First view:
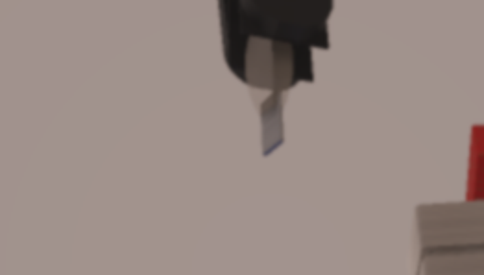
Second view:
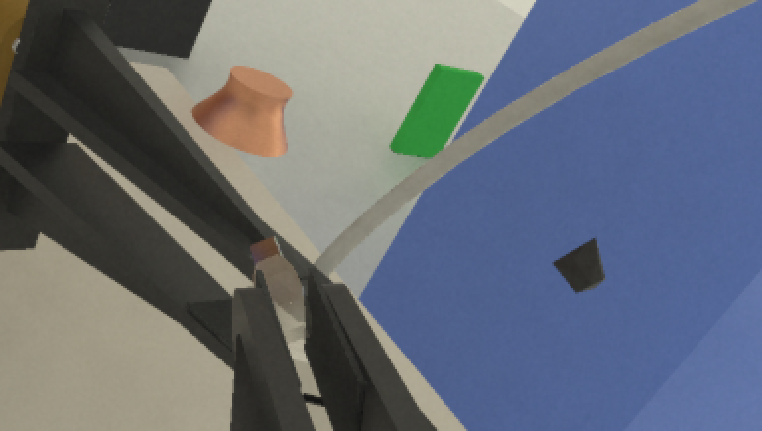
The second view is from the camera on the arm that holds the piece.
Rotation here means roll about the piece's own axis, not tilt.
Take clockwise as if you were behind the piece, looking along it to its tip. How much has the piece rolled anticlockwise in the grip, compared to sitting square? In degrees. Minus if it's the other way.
22
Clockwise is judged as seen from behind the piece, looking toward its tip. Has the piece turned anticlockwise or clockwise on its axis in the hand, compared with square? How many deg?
22° anticlockwise
